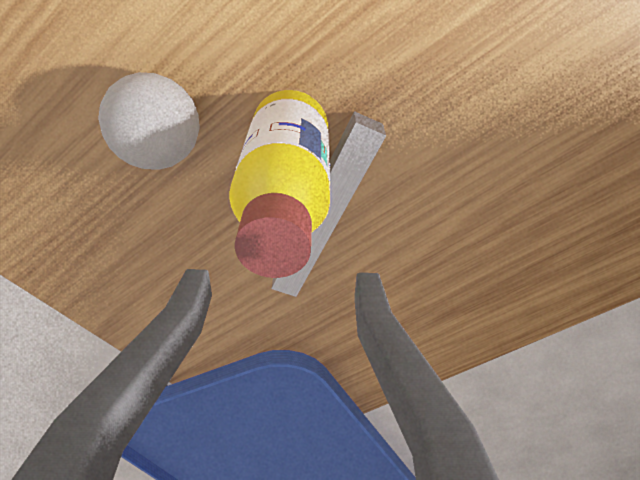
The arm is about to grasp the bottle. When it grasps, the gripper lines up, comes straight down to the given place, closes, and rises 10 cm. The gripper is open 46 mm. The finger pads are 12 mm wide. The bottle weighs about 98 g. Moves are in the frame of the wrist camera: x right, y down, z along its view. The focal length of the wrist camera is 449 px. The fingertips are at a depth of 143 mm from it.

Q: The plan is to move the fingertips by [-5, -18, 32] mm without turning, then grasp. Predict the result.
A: It's held firmly, and lifts cleanly.

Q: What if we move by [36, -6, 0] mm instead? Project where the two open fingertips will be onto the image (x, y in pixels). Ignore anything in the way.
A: [324, 263] and [469, 266]

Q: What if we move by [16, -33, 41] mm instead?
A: [273, 192] and [385, 195]
